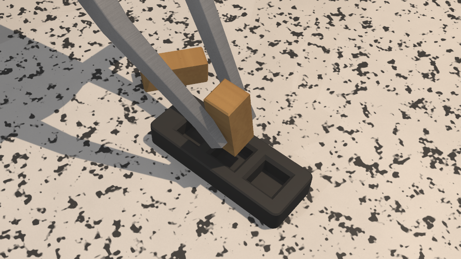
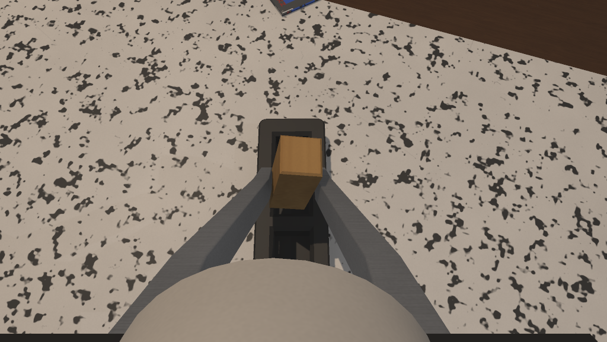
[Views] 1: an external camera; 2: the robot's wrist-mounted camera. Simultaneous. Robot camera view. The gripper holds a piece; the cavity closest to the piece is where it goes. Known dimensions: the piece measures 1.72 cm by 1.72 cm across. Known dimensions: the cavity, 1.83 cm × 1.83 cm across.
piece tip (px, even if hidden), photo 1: [233, 139]
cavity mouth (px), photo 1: [232, 151]
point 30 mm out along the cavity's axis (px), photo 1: [234, 118]
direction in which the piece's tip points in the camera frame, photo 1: [0.08, 0.52, 0.85]
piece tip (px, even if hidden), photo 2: [286, 192]
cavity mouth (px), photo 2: [291, 195]
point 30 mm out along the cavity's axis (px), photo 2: [289, 172]
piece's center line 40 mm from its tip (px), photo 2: [299, 159]
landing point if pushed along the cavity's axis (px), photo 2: [287, 198]
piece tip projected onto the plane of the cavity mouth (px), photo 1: [232, 147]

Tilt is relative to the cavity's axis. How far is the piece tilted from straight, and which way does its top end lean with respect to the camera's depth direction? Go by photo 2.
2 degrees, top end toward the camera

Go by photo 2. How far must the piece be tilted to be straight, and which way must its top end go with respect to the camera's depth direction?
2 degrees, top end away from the camera

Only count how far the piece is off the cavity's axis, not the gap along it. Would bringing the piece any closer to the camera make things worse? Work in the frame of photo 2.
Yes

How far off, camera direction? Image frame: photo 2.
1.1 mm too close to the camera.

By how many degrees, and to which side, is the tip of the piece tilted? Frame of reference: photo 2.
10° to the left

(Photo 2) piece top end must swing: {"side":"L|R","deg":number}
{"side":"L","deg":10}

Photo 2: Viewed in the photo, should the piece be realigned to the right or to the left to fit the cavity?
Right

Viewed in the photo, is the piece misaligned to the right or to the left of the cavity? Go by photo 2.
Left
